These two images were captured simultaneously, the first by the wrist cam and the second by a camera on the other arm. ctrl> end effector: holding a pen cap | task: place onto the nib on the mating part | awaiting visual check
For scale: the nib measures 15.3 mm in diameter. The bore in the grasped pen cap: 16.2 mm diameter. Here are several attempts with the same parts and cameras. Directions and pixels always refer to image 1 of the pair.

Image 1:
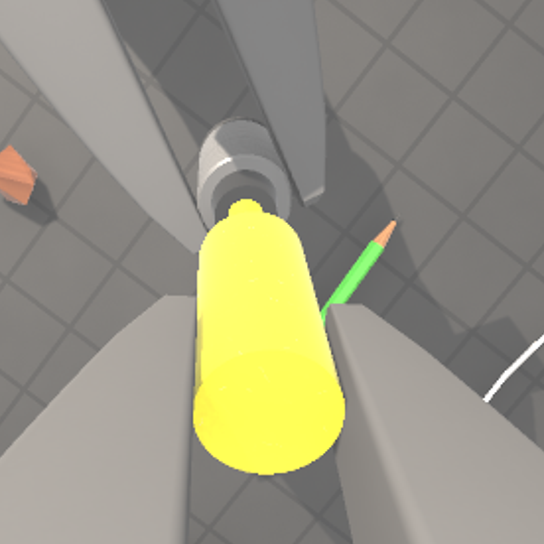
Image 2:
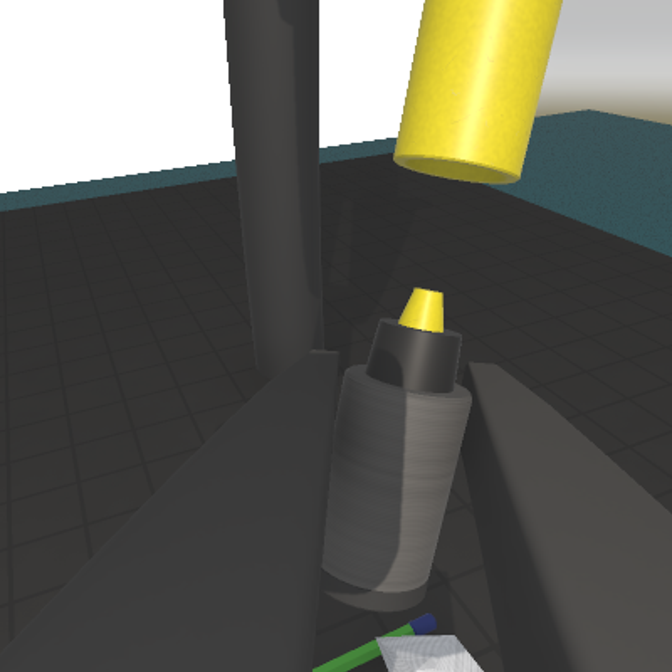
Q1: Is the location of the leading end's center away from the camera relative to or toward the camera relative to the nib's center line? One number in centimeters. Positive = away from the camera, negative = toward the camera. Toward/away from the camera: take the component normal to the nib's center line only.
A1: 0.0
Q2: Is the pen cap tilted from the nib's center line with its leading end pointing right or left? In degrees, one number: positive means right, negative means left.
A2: 0
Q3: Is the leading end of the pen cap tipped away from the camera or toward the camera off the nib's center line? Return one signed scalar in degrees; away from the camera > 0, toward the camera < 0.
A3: 0
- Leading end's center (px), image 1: (250, 260)
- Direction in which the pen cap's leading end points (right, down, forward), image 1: [0.07, -0.51, 0.86]
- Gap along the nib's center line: 1.9 cm

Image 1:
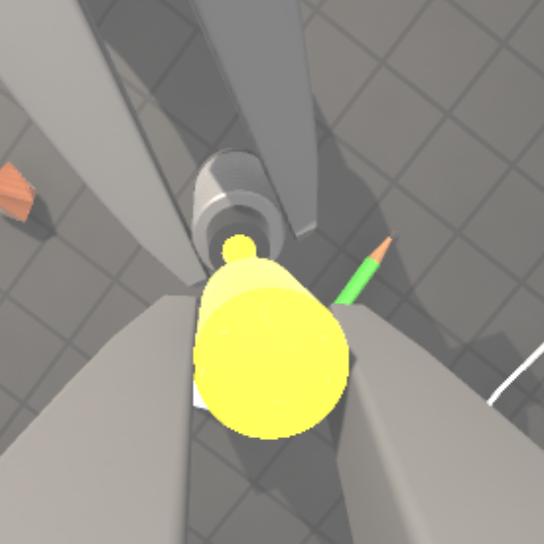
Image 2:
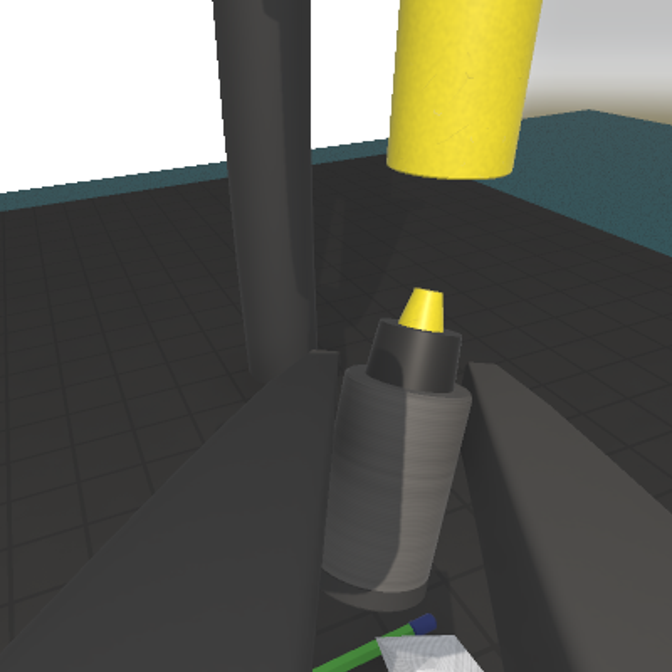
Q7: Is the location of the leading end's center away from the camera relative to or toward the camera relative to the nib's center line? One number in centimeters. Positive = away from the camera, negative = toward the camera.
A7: +0.2
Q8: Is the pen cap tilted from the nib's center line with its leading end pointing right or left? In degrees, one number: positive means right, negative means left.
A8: -2
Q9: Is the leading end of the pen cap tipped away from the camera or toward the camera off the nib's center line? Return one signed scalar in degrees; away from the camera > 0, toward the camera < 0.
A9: +19
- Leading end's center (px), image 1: (251, 308)
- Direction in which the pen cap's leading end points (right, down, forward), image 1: [0.08, -0.21, 0.97]
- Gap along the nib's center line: 1.9 cm

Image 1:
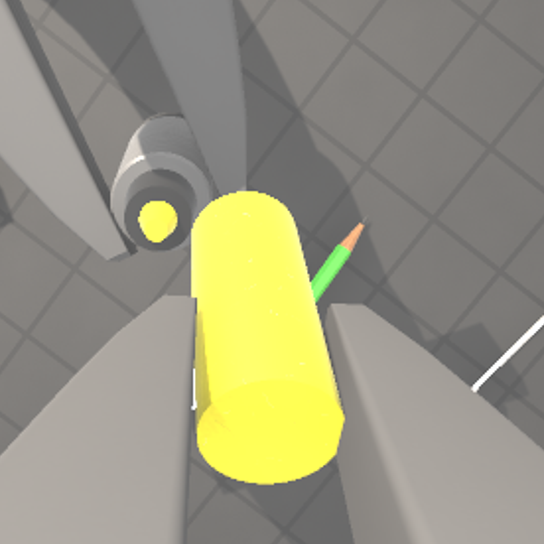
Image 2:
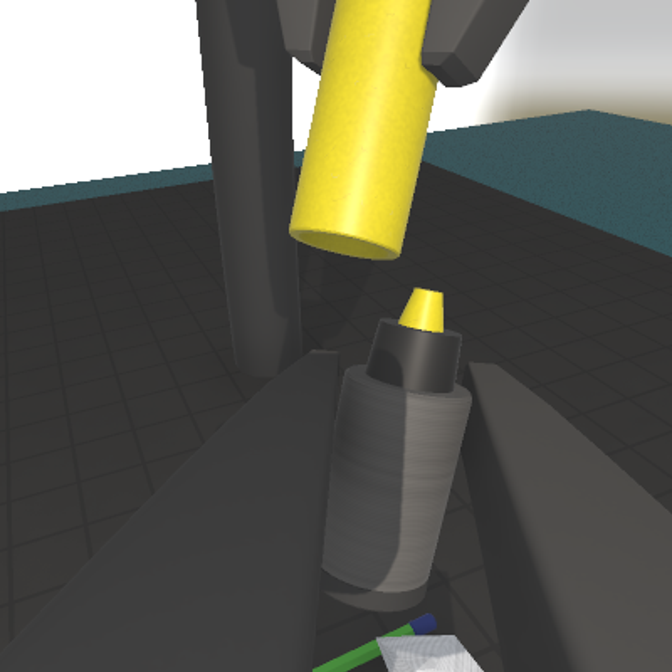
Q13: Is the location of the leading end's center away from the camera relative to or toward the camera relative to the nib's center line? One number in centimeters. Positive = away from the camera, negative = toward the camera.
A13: -0.1
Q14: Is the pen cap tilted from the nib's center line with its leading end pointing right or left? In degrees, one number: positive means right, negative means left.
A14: -3
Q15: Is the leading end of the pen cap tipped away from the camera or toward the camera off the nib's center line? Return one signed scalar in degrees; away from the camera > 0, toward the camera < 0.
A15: -9
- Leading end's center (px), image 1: (243, 239)
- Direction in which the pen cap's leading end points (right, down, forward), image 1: [0.02, -0.64, 0.77]
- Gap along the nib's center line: 0.5 cm

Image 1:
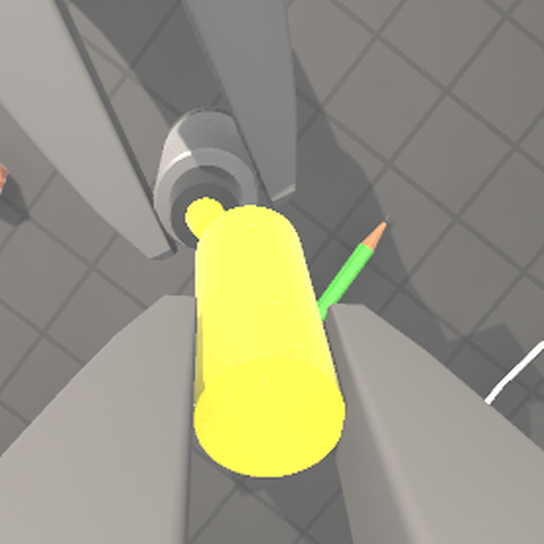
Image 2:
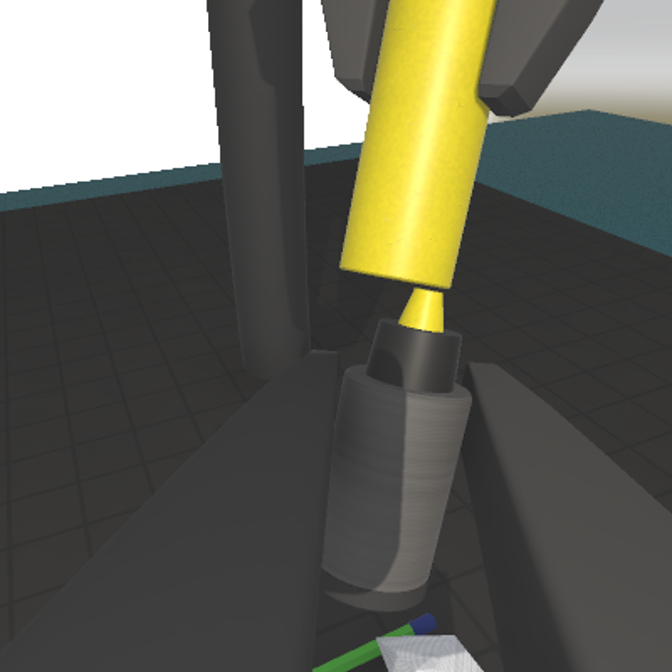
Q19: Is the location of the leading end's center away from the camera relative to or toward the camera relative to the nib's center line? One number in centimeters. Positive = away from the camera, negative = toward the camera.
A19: +0.6
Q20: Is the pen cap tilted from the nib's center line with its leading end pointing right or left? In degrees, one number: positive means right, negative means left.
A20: -1
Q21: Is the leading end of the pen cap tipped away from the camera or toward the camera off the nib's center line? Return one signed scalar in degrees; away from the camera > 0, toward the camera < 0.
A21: -2
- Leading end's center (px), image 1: (248, 255)
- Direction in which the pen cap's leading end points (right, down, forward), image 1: [0.05, -0.55, 0.84]
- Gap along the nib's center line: 0.1 cm

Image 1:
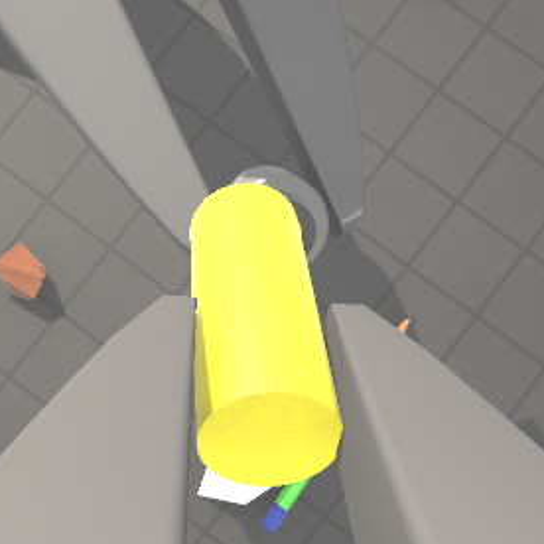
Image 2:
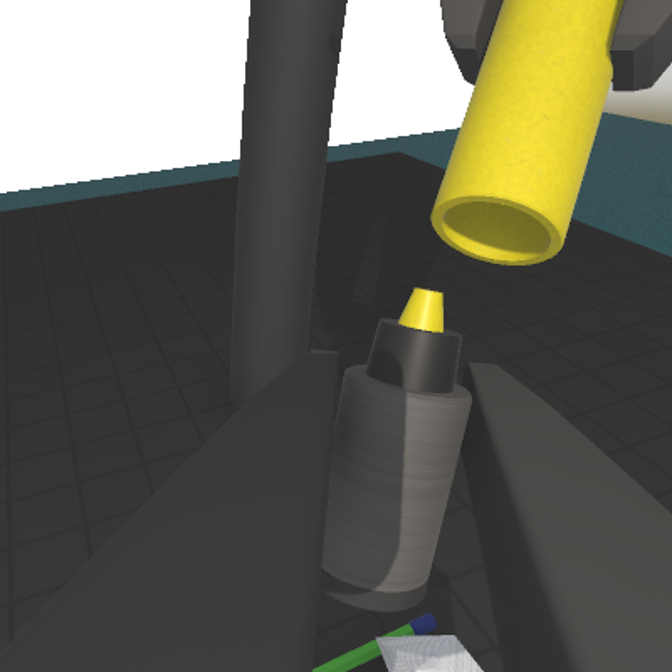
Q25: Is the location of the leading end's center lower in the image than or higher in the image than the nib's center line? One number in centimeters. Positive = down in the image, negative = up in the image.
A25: -0.3
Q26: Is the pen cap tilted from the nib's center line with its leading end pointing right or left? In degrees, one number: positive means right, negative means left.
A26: -2
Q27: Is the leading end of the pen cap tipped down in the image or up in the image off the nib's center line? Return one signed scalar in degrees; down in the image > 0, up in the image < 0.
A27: -25
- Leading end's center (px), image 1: (243, 229)
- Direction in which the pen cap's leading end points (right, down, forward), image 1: [0.02, -0.69, 0.72]
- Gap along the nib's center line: 1.0 cm

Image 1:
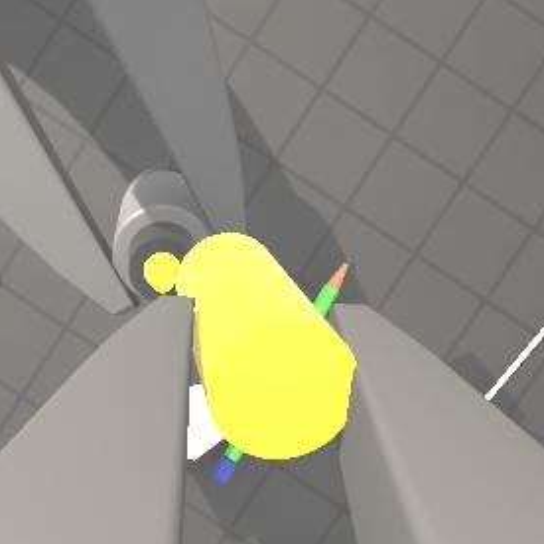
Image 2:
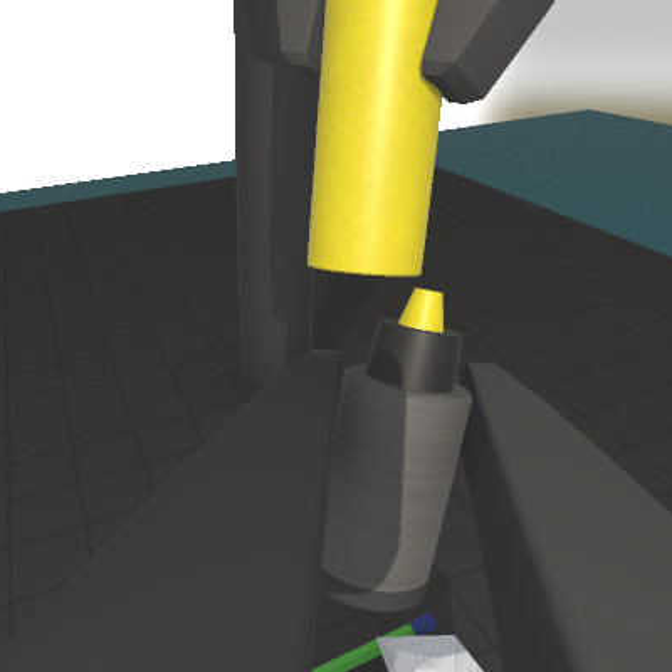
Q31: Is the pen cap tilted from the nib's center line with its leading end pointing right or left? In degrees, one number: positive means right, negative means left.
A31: -4
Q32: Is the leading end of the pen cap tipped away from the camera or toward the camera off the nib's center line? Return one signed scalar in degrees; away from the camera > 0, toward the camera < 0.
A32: +4
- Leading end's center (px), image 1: (227, 283)
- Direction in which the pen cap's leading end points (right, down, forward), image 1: [-0.05, -0.37, 0.93]
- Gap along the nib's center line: 0.1 cm
